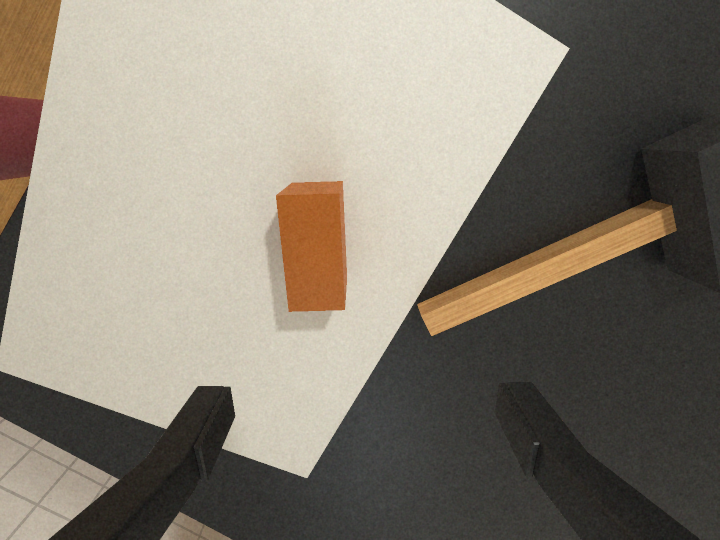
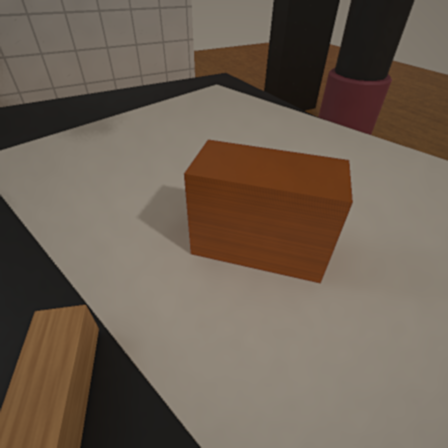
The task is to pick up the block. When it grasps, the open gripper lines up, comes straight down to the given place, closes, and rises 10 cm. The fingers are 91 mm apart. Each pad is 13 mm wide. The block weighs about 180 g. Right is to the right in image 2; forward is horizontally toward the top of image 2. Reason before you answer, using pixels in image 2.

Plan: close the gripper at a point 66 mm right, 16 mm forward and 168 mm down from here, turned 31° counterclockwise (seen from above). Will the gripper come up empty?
Open fingertips: (311, 190) and (400, 299)
Their height above the table: 23 mm
Way in: clear.
The fingers overlap it by 38 mm from their tips.
They only catch its edge, so the first finger pushes it aside.
Answer: Yes
